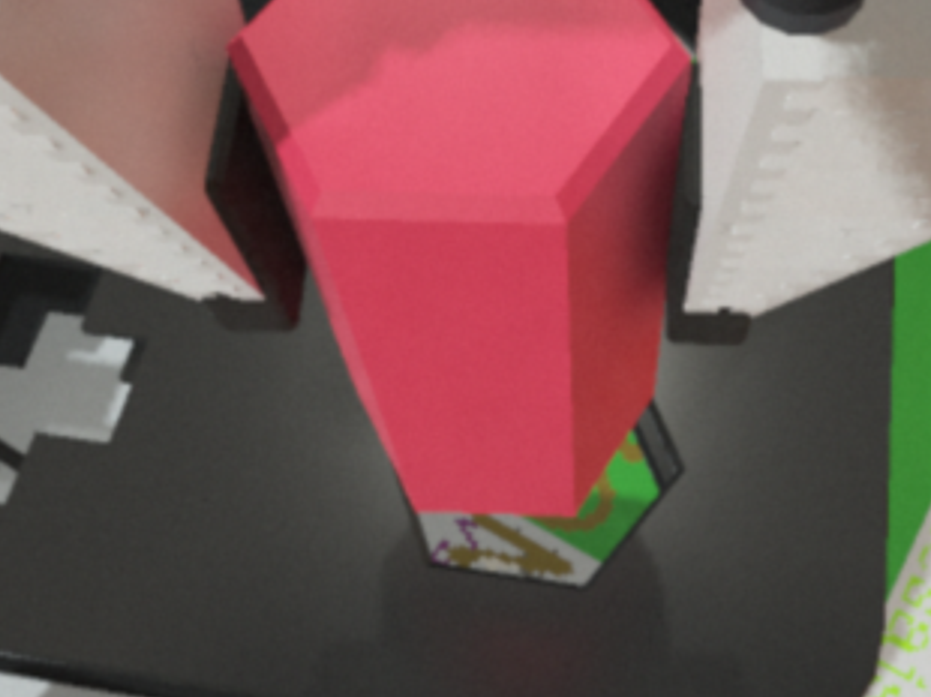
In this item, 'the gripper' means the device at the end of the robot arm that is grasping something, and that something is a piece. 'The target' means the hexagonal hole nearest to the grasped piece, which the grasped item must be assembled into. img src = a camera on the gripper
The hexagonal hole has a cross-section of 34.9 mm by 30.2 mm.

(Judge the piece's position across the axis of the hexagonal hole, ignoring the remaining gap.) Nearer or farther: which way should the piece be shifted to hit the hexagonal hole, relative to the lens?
Farther
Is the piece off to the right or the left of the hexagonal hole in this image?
The left
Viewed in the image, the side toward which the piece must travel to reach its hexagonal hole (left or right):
Right
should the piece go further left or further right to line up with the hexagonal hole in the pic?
further right
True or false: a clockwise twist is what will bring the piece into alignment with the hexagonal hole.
True
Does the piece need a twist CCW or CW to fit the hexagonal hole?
It needs a 7° twist CW.
